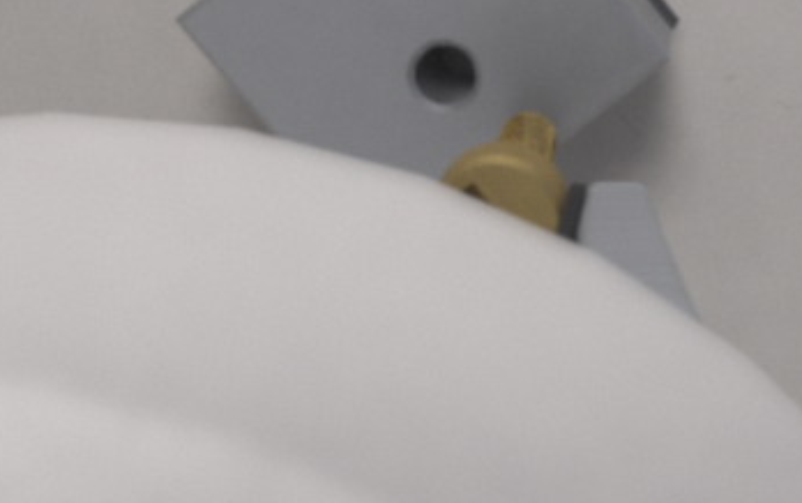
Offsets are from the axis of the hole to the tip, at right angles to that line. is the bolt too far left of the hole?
no
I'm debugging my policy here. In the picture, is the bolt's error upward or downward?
Downward
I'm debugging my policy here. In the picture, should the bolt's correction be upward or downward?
Upward
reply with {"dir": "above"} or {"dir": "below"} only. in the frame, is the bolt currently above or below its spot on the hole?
{"dir": "below"}
